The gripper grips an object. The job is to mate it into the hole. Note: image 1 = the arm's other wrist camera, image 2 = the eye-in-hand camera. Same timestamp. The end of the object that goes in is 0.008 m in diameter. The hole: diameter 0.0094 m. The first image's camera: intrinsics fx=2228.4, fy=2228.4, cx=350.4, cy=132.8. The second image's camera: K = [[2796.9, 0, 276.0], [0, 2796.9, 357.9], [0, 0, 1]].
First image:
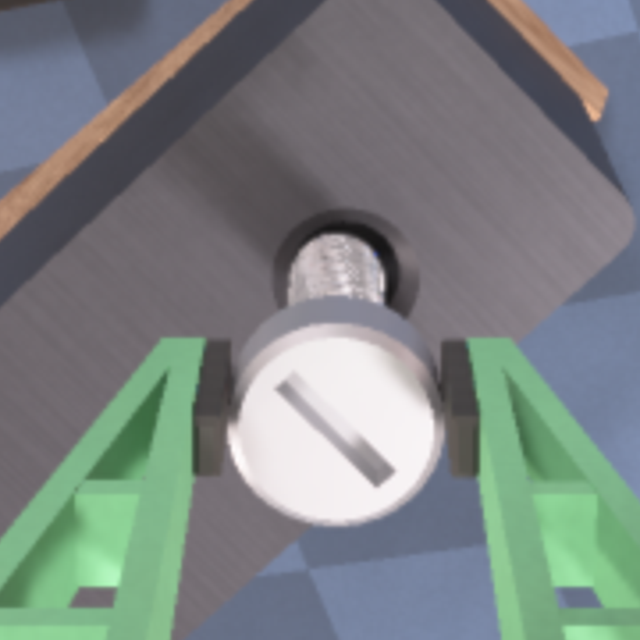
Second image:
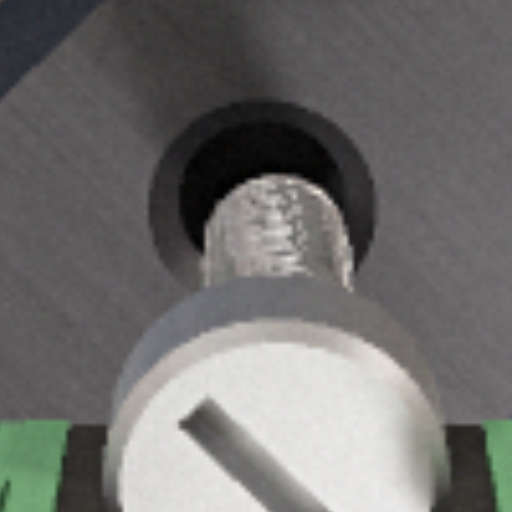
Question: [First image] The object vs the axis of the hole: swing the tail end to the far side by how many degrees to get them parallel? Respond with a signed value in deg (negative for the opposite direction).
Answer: 0
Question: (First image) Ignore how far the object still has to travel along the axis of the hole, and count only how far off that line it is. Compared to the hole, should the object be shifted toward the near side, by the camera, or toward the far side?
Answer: Toward the far side, 1.0 mm.
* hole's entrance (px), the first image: x=345, y=279
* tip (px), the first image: x=336, y=277
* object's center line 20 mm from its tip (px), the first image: x=336, y=359
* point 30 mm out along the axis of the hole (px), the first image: x=347, y=409
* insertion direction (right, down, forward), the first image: [-0.01, -0.25, 0.97]
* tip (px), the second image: x=276, y=241
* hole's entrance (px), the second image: x=262, y=210
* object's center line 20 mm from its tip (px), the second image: x=276, y=373
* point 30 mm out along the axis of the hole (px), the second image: x=259, y=411
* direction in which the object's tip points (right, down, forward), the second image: [0.00, -0.35, 0.93]
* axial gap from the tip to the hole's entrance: 2.4 mm
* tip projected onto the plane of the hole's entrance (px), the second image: x=276, y=227
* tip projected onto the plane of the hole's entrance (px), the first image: x=336, y=268
